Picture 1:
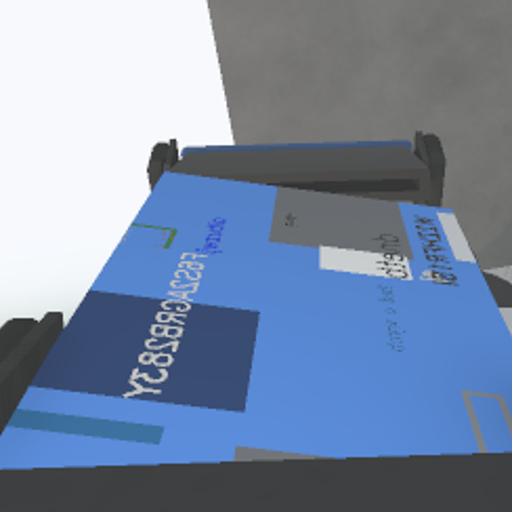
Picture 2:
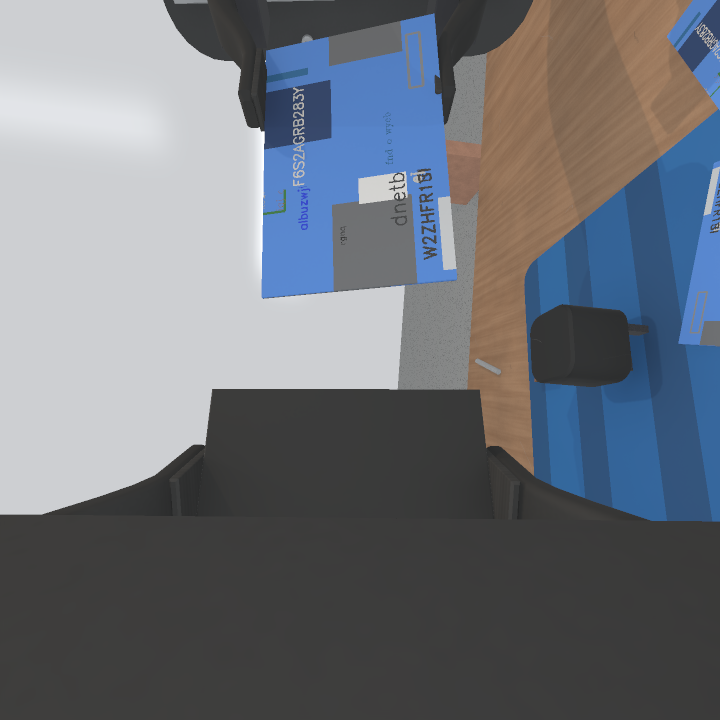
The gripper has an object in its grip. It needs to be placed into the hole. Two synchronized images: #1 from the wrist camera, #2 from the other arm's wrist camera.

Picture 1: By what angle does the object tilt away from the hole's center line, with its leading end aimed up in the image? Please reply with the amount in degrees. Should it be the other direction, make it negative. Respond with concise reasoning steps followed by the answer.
Leading end at [308, 192]
50 mm back along its center line: [303, 325]
If it were straight, that would be at [313, 275]
The difference has a component of 51.9 px down in the image
At about 7.82 px/mm, that's 51.9 / 7.82 = 6.6 mm
Its rear end leans asin(6.6 / 50) = 8° that way, so its leading end points up in the image
So: 8
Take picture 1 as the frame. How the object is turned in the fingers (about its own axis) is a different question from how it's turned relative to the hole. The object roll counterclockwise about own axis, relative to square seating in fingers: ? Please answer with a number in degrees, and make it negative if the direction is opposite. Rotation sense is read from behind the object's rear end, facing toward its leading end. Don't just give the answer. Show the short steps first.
Across its leading end, its midline runs from [171, 174] to [443, 210]
Square in the fingers, that would run from [171, 195] to [445, 189]
So it's rolled about 9° clockwise
So: -9
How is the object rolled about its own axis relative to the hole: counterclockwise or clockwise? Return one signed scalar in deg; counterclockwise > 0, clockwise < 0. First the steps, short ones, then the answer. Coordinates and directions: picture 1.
Across its leading end, its midline runs from [171, 174] to [443, 210]
Matched to the hole, that would run from [171, 195] to [445, 189]
So it's rolled about 9° clockwise
So: -9
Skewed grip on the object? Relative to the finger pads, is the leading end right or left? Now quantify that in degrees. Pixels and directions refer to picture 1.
Right, 2°
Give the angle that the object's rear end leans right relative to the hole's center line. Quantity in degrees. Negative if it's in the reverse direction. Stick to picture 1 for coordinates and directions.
-1
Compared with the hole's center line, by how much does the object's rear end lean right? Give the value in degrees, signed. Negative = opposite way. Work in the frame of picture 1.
-1
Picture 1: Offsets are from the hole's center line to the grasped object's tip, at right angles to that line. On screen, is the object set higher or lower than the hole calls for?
higher
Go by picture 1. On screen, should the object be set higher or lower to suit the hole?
lower
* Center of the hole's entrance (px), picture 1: [296, 188]
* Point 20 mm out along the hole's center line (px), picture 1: [296, 207]
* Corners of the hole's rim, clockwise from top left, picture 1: [173, 186], [419, 178], [419, 190], [174, 198]
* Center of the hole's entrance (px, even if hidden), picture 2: [345, 393]
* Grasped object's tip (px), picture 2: [354, 289]
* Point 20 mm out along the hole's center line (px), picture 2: [345, 315]
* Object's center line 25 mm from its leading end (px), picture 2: [352, 207]
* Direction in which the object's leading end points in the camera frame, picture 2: [0.02, 0.98, -0.18]
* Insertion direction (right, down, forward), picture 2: [-0.01, 0.95, -0.31]
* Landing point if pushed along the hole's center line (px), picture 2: [355, 398]
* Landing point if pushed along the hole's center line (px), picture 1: [306, 165]
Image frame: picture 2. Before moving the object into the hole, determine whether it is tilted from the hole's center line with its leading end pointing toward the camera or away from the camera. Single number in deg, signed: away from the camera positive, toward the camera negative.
8
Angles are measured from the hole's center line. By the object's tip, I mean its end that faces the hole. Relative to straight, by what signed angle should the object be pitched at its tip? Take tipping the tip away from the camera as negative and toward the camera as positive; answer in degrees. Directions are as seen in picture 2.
+8°
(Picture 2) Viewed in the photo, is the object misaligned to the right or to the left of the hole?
Right
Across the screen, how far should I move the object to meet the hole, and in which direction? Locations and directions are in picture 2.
2.4 mm to the left
